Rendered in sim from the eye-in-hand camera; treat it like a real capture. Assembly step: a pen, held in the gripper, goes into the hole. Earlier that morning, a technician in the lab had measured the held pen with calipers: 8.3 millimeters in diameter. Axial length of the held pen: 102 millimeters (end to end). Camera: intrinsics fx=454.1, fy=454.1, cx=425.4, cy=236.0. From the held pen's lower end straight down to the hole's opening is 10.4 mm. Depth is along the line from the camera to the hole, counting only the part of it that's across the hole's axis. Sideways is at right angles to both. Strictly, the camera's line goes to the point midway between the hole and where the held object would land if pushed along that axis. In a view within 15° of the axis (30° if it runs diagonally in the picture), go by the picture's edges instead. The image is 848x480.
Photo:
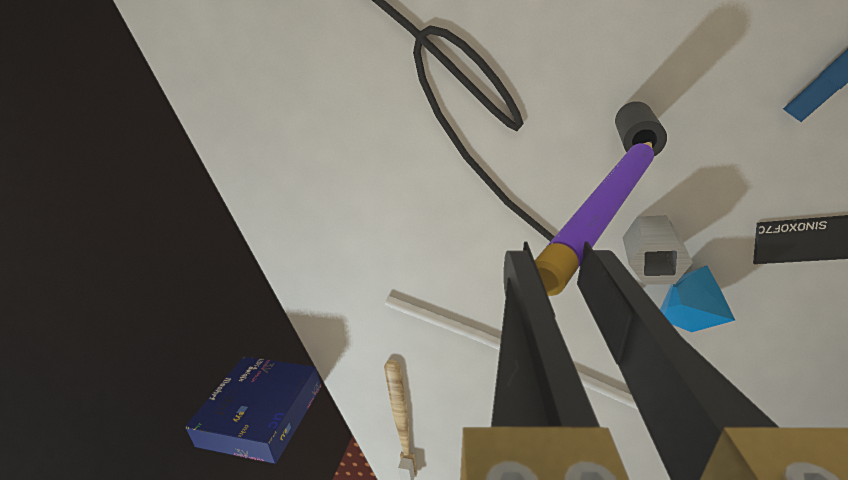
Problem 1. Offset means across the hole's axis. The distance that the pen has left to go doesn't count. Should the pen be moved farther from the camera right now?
Yes
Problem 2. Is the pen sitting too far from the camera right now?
No
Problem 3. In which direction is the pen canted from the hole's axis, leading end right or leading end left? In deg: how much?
Right, 17°
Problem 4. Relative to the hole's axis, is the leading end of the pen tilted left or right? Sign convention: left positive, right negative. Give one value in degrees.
-17
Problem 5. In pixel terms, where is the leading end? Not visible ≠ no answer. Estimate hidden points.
[650, 142]
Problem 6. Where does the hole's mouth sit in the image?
[644, 140]
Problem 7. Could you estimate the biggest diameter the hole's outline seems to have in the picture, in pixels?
25 px
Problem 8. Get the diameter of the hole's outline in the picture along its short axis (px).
21 px
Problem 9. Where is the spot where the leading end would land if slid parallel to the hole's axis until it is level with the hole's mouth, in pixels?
[646, 134]
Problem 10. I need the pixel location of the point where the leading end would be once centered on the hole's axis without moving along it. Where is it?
[649, 149]
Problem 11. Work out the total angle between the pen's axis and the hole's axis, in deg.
20°
